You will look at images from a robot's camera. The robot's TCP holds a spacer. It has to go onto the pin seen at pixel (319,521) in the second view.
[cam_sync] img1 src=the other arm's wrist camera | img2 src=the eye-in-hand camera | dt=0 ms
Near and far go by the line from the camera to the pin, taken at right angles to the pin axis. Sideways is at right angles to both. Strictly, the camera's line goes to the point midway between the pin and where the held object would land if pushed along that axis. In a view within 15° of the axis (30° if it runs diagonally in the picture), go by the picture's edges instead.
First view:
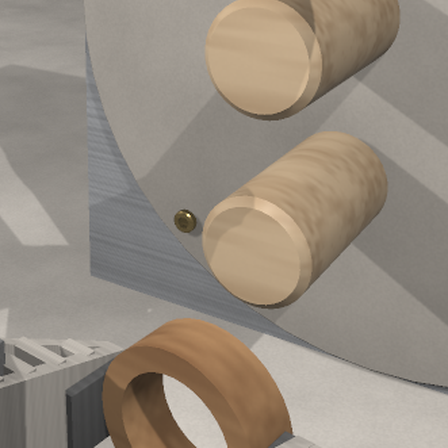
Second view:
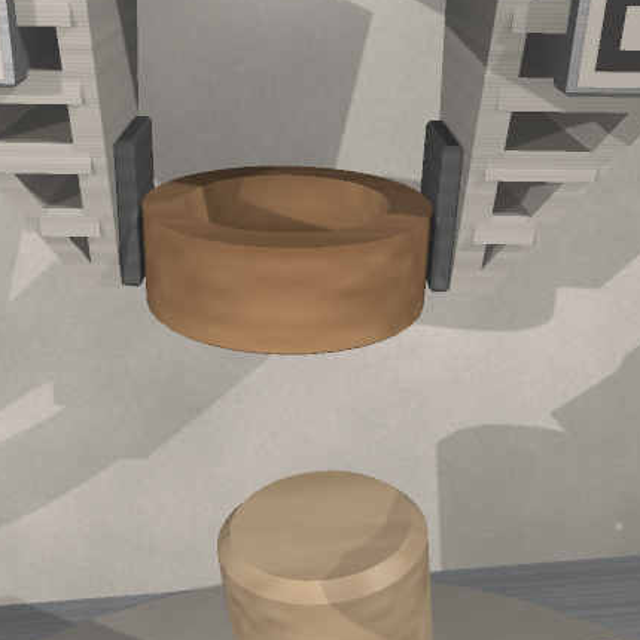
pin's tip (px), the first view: [251, 256]
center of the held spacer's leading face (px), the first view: [213, 404]
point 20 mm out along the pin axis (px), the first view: [204, 298]
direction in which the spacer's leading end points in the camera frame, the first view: [0.68, -0.22, 0.70]
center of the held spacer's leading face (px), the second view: [284, 297]
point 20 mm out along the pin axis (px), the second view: [302, 369]
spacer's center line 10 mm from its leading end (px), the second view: [286, 222]
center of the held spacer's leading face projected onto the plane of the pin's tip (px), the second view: [300, 424]
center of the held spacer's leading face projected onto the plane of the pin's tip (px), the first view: [257, 356]
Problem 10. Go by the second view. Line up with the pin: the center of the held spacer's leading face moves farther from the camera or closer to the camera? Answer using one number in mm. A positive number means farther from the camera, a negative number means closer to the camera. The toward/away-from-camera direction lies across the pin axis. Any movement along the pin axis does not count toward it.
-22.9
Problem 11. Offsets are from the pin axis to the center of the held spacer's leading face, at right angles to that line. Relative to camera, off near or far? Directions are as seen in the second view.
Far
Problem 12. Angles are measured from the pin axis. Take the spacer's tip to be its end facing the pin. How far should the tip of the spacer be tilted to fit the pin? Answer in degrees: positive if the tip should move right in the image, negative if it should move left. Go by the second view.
+7°
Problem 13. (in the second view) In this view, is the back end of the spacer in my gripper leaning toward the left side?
No
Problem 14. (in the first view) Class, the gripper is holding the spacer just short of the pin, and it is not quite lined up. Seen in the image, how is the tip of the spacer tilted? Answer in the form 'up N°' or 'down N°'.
down 6°
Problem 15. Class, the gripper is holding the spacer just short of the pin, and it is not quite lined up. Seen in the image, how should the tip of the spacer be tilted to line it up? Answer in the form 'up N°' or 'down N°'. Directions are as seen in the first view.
up 6°
